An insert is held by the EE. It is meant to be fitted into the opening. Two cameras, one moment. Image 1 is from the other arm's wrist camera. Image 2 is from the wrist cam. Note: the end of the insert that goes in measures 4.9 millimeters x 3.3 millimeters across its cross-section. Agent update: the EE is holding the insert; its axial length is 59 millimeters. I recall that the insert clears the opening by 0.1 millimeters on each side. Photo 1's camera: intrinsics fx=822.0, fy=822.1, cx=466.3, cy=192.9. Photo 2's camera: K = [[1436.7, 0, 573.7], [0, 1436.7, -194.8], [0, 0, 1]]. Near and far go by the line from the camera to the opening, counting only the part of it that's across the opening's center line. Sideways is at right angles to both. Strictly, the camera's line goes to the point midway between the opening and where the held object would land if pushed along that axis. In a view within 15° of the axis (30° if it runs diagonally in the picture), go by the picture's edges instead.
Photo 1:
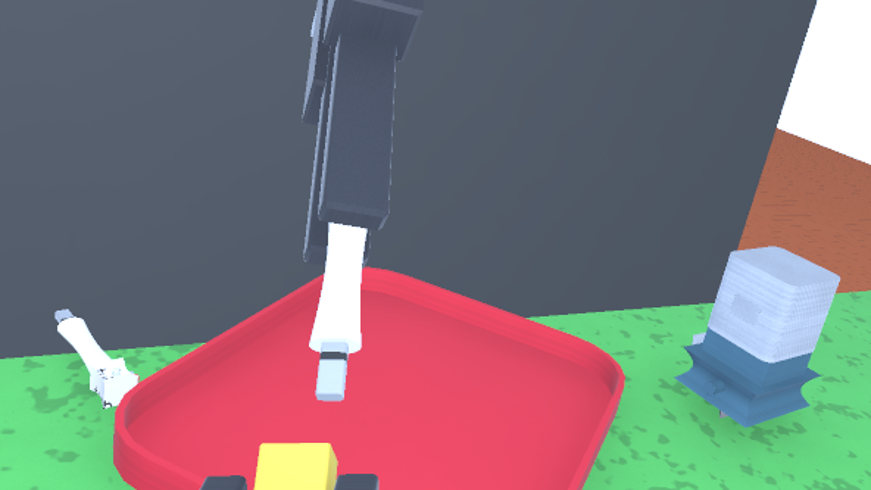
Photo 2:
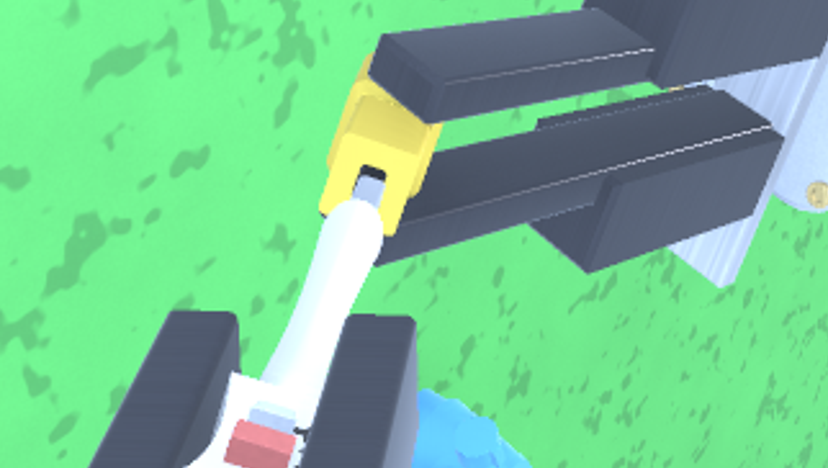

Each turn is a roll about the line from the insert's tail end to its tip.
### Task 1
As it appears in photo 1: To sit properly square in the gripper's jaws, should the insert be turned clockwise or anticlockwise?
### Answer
clockwise

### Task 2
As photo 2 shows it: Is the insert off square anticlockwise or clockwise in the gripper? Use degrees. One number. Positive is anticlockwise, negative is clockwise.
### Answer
-17

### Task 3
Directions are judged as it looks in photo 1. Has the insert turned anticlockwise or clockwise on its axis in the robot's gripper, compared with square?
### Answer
anticlockwise
